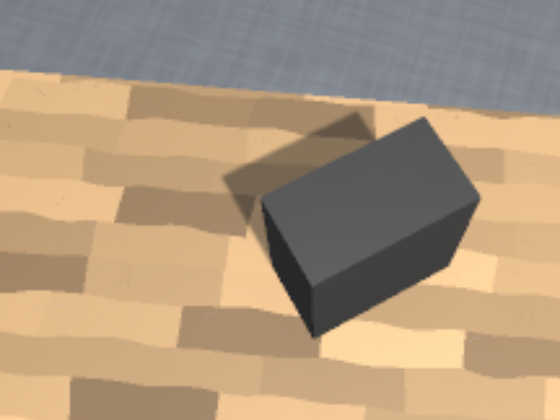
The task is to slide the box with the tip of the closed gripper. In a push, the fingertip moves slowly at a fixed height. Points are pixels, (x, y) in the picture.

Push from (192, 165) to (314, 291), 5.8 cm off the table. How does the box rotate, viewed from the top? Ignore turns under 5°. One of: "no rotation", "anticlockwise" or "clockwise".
anticlockwise
